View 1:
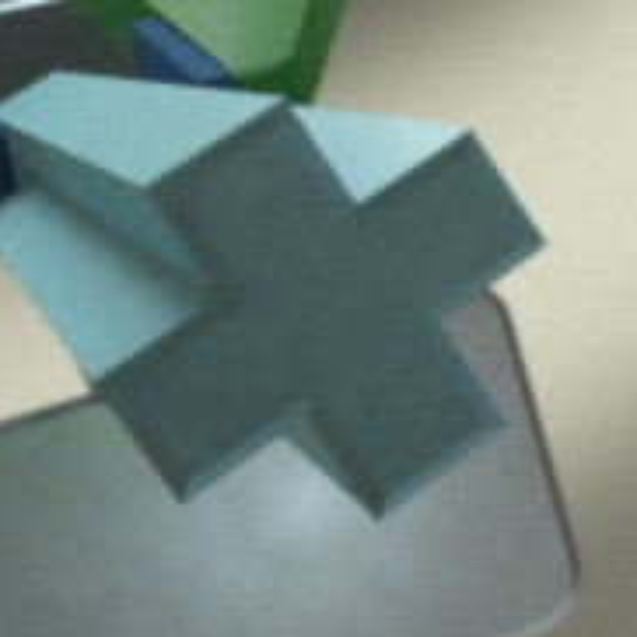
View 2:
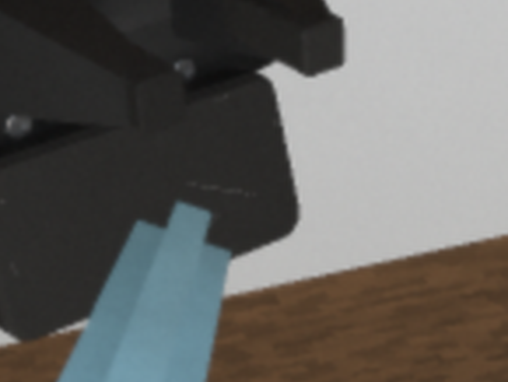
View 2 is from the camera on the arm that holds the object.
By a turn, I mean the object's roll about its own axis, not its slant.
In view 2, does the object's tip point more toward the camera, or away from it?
Away

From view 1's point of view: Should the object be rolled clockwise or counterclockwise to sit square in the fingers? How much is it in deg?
Clockwise, 20°

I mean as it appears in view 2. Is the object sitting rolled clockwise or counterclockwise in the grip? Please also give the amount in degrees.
Clockwise, 20°
